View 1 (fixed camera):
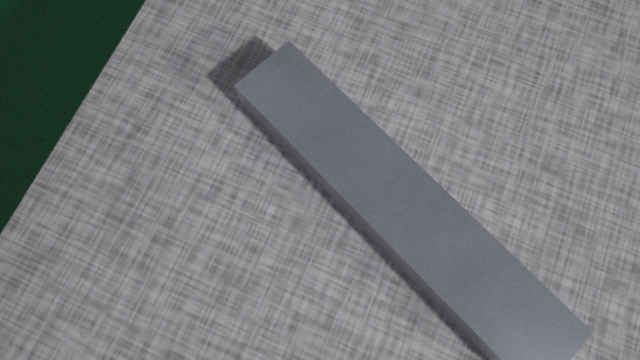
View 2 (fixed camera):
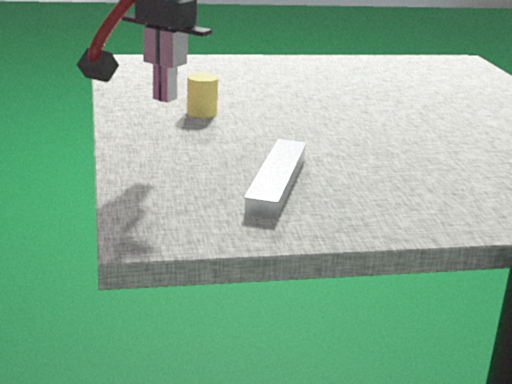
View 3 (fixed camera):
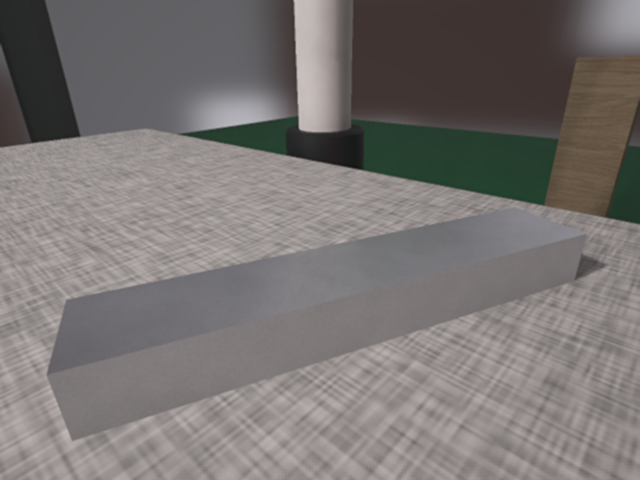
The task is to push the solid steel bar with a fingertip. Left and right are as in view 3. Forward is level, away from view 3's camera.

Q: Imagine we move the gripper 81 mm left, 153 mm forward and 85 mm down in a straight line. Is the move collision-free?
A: No.
